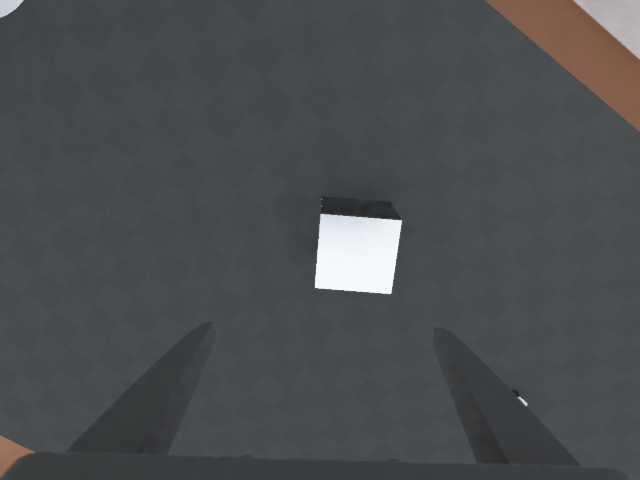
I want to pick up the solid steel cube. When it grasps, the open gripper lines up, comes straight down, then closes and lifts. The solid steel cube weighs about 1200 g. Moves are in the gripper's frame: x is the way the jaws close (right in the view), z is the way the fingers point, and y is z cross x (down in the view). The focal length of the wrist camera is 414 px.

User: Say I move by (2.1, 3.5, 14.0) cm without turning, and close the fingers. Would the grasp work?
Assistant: No
